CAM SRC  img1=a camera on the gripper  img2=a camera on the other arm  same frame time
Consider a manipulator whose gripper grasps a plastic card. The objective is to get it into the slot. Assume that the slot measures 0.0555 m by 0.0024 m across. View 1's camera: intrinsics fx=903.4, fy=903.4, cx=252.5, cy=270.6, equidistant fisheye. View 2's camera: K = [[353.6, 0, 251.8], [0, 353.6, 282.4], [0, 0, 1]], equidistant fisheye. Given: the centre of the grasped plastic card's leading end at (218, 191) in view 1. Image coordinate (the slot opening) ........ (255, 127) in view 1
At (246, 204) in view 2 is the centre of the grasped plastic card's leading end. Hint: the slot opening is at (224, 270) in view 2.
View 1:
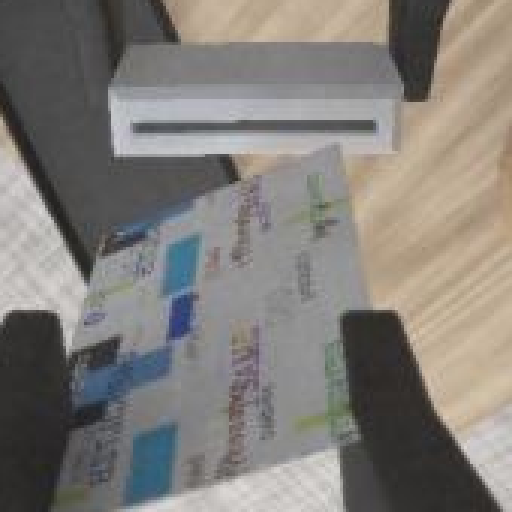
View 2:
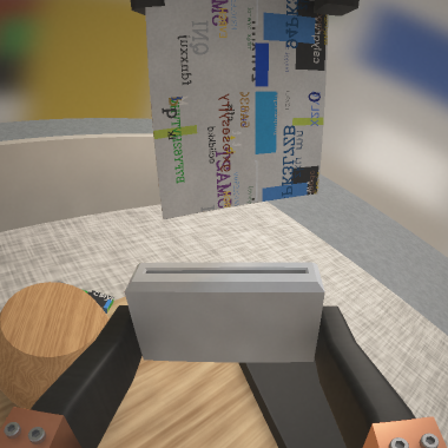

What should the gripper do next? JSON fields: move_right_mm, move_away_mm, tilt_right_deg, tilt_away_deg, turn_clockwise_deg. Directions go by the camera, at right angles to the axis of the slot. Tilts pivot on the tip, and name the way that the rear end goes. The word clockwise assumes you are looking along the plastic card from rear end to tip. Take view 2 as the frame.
{"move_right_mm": -7.8, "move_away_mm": -4.9, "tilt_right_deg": 0, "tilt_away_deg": 0, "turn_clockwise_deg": 23}
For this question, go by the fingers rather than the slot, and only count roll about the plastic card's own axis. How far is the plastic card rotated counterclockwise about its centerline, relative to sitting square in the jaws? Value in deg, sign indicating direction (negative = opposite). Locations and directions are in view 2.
23
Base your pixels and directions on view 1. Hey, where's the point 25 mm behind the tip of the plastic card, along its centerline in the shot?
(212, 251)
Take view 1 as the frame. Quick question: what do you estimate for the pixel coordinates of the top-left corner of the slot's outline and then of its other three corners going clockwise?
(132, 124), (378, 122), (377, 132), (133, 133)
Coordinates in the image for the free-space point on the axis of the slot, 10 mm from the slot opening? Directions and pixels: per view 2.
(223, 244)
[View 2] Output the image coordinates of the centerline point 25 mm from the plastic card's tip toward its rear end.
(245, 127)
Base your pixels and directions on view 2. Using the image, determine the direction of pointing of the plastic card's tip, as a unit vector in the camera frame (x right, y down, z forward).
[0.00, 0.82, 0.58]
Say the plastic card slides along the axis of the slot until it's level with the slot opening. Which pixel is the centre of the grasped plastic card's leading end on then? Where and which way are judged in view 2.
(246, 262)
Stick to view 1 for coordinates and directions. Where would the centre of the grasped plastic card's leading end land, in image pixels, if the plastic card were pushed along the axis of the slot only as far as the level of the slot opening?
(222, 149)
